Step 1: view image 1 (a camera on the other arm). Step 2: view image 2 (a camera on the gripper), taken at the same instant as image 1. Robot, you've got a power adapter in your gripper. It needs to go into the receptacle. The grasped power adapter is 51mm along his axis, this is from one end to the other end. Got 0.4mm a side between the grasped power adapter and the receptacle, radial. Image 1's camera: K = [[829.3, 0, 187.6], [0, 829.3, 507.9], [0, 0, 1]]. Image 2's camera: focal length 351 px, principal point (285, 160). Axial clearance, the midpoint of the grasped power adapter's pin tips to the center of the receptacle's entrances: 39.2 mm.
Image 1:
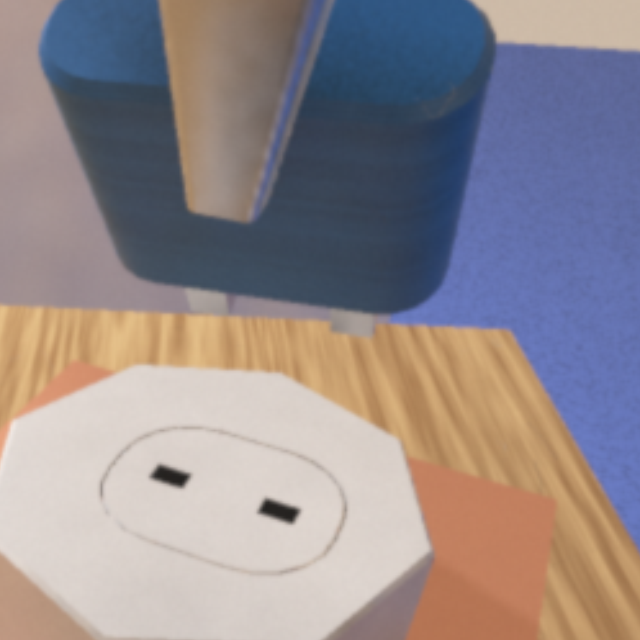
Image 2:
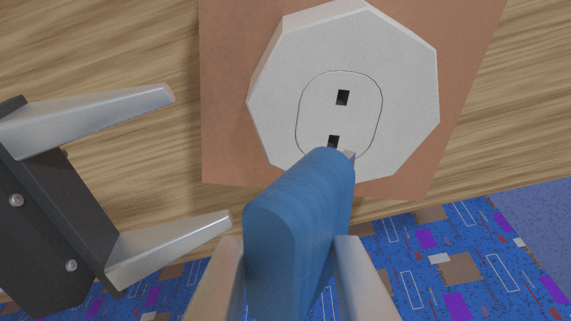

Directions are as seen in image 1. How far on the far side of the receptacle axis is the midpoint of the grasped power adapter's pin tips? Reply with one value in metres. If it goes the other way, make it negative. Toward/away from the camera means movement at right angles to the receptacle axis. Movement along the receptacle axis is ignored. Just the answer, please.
-0.0022

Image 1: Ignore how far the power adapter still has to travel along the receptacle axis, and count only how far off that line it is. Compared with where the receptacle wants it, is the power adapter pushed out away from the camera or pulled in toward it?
Pulled in

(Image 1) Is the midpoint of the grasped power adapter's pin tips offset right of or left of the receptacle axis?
right

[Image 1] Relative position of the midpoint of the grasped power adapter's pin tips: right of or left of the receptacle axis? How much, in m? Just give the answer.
right, 0.0060 m

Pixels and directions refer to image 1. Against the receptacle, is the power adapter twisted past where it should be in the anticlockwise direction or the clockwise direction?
anticlockwise

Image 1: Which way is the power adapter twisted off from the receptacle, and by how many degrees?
Counterclockwise, 6°

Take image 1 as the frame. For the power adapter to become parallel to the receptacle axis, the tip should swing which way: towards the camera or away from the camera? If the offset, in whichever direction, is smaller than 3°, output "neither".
towards
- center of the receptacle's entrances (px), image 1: (223, 493)
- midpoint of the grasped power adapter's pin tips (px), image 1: (282, 314)
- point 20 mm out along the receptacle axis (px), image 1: (233, 405)
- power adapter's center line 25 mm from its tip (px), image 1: (271, 207)
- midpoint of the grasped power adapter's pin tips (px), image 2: (346, 184)
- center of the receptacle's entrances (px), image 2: (337, 120)
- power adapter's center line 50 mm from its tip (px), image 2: (270, 275)
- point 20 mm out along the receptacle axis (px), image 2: (344, 143)
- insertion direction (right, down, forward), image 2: [0.00, -0.54, 0.84]
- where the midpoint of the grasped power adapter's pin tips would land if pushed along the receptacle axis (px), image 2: (333, 133)
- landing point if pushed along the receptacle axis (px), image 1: (254, 505)
